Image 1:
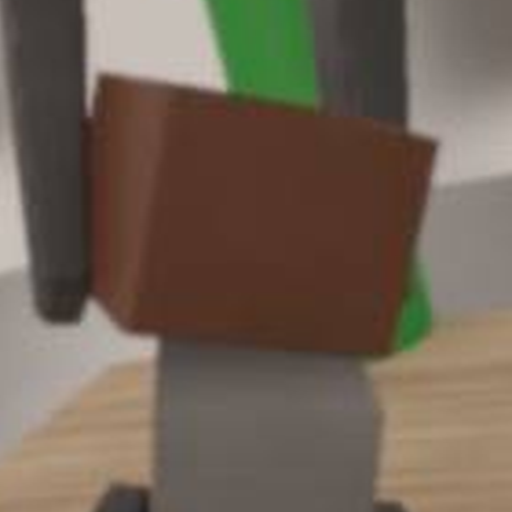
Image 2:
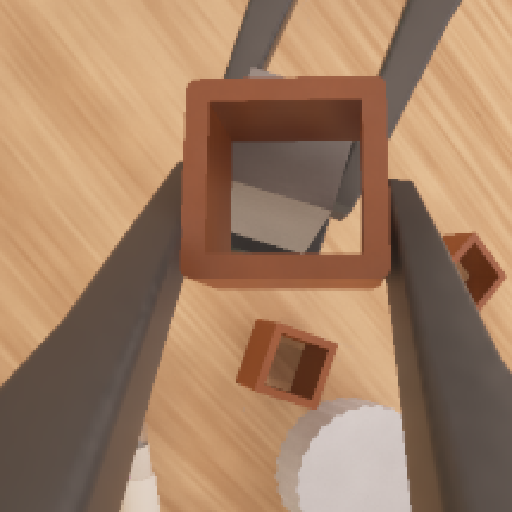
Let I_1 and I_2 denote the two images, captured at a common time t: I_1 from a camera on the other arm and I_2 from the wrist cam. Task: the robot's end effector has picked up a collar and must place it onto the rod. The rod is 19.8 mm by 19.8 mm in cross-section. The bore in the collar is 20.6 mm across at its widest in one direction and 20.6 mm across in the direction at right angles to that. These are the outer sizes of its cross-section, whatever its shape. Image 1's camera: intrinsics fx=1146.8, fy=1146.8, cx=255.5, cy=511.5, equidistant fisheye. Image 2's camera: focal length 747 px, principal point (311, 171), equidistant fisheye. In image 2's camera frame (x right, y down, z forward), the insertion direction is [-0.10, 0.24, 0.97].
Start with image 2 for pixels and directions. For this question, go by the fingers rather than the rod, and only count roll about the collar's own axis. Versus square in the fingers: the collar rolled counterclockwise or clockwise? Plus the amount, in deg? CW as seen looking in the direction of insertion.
counterclockwise, 5°

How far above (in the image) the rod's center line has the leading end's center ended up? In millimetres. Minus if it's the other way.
-11.7

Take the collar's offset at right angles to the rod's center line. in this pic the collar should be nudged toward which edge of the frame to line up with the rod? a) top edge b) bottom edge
a

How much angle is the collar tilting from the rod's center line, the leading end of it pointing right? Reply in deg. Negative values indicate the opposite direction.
8

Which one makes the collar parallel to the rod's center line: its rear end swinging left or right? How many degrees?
right, 8°

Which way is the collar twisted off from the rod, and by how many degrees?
Counterclockwise, 16°

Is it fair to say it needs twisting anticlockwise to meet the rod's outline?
No
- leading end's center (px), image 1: (218, 310)
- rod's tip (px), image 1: (262, 370)
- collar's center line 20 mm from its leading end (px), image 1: (256, 115)
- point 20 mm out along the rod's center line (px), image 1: (276, 155)
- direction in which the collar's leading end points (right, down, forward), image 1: [-0.19, 0.91, 0.37]
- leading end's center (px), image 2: (295, 203)
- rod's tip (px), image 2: (290, 137)
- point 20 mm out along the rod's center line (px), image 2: (301, 96)
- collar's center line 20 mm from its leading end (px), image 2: (285, 177)
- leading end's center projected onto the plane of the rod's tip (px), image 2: (294, 206)
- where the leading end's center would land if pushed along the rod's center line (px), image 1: (217, 332)
